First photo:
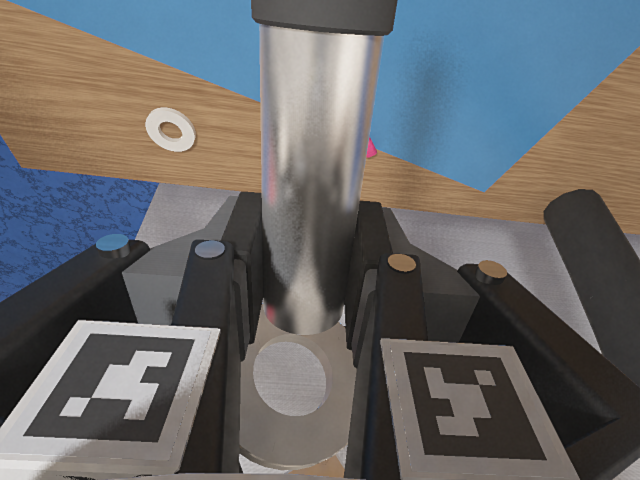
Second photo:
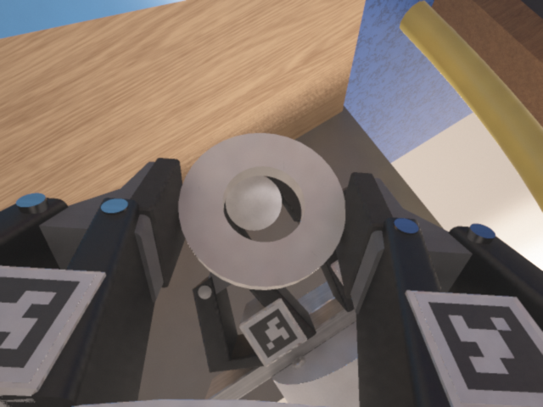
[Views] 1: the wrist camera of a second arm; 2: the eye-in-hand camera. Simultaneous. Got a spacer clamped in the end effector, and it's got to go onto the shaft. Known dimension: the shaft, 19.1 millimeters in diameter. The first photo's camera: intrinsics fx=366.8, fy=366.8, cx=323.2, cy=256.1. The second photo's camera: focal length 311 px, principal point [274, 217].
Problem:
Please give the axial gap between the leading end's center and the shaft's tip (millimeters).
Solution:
20.2 mm

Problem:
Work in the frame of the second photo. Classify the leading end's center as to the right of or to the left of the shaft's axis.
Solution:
Right

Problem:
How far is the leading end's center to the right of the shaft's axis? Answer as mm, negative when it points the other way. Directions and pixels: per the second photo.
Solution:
3.2

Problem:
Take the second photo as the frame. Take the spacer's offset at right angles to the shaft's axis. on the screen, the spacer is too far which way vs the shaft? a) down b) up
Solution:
a

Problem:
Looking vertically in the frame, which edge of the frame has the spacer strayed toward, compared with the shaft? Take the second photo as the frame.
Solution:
The bottom edge

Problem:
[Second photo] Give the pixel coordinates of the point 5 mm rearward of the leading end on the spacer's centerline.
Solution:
[264, 202]

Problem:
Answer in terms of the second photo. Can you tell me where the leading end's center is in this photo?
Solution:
[263, 210]

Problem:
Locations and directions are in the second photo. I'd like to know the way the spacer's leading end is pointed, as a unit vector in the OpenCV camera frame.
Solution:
[-0.10, 0.36, 0.93]

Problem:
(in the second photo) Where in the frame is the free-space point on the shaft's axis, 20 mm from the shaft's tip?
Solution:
[251, 200]

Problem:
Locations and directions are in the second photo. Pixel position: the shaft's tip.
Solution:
[253, 202]

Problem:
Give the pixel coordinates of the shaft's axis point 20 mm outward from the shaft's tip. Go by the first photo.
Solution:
[299, 360]

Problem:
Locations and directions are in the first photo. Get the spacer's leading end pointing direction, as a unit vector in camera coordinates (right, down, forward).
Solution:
[0.34, -0.57, -0.75]

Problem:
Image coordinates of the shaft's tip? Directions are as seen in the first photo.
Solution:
[303, 305]

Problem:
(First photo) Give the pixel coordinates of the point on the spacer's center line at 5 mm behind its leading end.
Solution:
[289, 378]

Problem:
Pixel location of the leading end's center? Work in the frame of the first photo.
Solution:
[294, 372]

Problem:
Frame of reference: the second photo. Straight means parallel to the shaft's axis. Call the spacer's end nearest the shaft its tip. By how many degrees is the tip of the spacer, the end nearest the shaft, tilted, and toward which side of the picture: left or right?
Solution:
4° to the left

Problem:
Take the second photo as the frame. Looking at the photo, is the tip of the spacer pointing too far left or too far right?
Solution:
It's pointing too far left.

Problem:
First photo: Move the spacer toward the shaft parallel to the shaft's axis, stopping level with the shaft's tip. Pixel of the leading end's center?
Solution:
[297, 316]

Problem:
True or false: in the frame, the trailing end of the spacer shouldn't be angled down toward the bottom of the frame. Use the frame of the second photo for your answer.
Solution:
False

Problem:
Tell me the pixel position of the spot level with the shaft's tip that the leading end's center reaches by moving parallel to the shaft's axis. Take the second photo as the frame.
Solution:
[263, 210]

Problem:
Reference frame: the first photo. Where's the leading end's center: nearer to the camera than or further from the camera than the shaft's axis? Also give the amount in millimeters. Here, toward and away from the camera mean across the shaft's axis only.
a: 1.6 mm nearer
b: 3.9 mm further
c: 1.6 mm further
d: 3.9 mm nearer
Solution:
d

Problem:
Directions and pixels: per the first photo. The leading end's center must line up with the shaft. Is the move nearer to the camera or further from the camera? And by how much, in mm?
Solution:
Further, 3.9 mm
